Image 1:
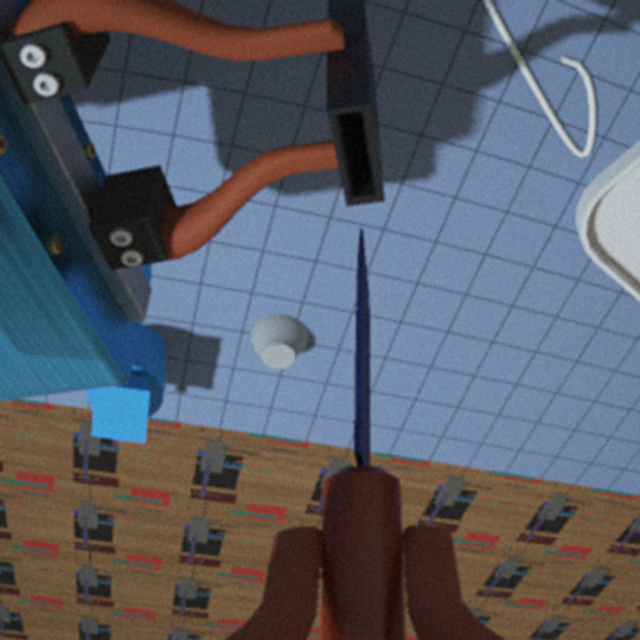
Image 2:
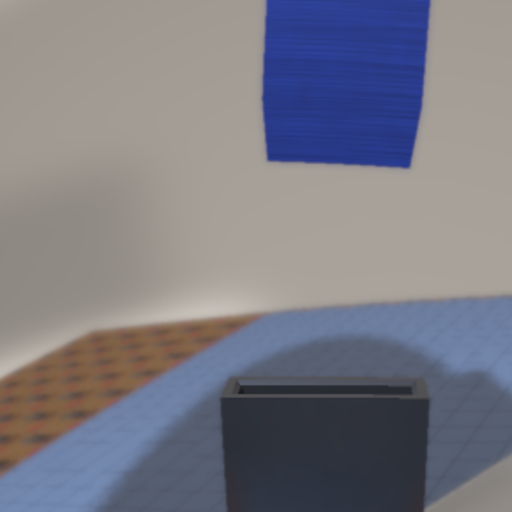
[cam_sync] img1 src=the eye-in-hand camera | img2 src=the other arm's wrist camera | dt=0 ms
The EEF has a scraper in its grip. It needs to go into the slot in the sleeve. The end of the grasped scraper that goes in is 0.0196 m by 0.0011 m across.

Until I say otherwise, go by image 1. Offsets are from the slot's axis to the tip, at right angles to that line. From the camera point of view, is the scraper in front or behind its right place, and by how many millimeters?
Behind, 1 mm
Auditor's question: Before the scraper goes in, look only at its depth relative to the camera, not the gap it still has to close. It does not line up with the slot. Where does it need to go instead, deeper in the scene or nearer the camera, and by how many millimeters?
Nearer the camera, 1 mm
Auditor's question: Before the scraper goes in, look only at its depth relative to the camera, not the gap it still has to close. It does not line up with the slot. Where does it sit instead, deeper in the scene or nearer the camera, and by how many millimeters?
Deeper in the scene, 1 mm
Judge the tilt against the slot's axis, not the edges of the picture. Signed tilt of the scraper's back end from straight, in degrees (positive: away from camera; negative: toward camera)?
+2°
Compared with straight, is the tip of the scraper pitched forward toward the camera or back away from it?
The tip is pitched forward toward the camera.
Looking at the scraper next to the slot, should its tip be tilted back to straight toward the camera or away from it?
Its tip should be tilted back away from the camera.
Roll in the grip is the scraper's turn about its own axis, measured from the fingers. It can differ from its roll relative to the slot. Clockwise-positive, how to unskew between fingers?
+3°
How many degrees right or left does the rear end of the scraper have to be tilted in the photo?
3° right.
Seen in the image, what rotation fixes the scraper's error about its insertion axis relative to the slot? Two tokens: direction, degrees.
anticlockwise 4
